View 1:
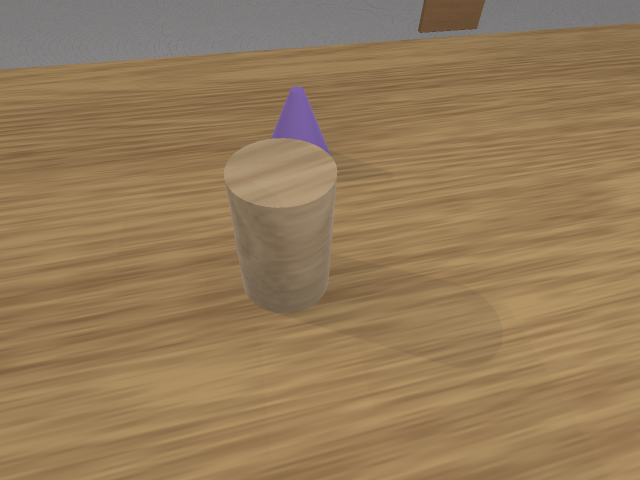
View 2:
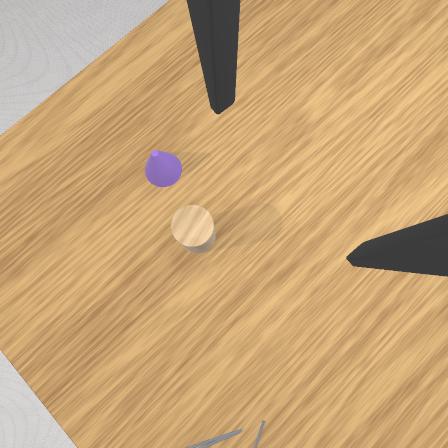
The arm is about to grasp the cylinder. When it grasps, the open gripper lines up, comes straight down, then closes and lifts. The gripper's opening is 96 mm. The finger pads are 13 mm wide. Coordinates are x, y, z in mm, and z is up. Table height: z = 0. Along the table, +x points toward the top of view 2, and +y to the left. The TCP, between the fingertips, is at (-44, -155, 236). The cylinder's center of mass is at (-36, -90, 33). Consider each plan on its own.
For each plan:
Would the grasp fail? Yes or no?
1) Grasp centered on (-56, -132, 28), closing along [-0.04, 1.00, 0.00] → Yes
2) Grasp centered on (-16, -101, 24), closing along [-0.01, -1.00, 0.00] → Yes
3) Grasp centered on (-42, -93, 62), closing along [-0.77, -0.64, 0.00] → No
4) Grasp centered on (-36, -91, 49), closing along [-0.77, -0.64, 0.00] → No
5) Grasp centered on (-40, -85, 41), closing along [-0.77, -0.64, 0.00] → No
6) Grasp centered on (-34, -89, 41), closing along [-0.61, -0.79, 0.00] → No
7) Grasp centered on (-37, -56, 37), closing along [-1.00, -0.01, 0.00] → Yes
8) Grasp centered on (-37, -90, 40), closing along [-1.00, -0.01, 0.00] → No
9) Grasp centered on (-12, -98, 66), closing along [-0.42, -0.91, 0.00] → Yes
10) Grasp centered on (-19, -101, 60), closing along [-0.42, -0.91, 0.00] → Yes
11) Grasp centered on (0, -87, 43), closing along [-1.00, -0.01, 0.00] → Yes
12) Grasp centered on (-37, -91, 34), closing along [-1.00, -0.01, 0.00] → No
